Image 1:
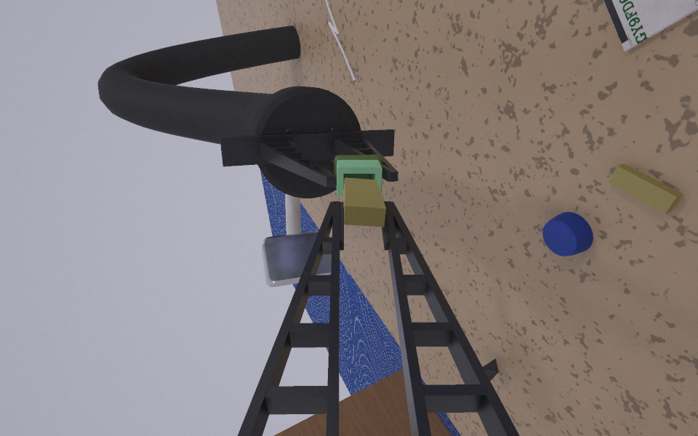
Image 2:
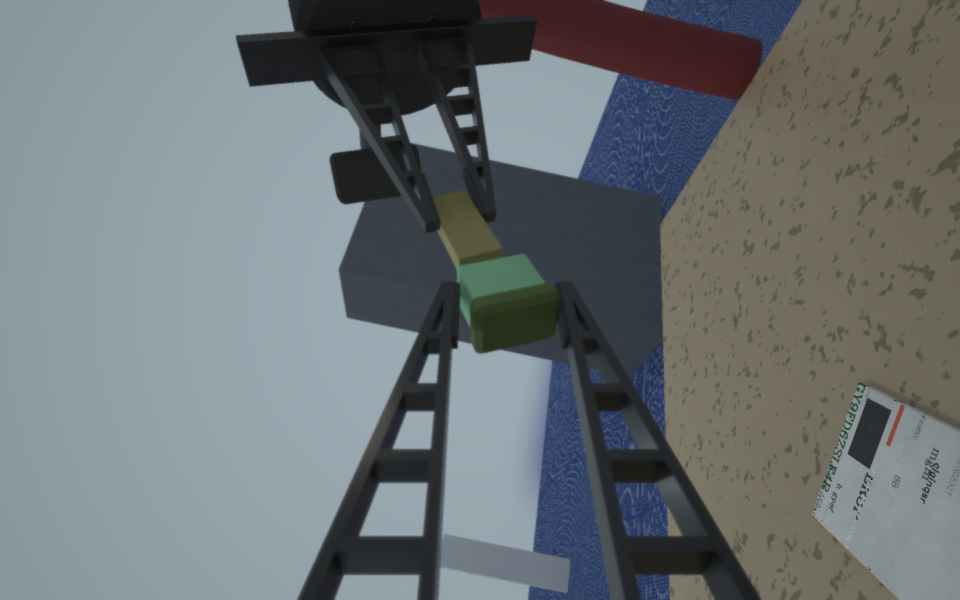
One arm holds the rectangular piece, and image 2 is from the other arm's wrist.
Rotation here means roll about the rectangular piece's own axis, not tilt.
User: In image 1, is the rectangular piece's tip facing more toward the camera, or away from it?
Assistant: Away

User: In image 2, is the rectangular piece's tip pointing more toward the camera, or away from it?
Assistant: Toward

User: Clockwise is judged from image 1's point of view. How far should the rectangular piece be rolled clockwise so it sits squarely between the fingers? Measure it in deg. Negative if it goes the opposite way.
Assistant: -4

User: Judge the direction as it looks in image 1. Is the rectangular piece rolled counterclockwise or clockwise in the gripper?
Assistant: Clockwise

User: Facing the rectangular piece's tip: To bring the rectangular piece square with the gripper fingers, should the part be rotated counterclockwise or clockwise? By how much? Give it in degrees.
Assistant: 4 deg clockwise
